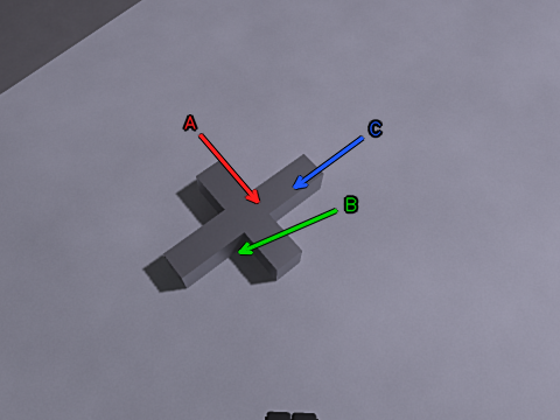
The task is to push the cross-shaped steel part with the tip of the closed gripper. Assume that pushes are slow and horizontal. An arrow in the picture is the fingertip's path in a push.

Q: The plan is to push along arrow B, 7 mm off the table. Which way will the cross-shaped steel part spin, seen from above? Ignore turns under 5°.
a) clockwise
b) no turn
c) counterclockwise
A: a
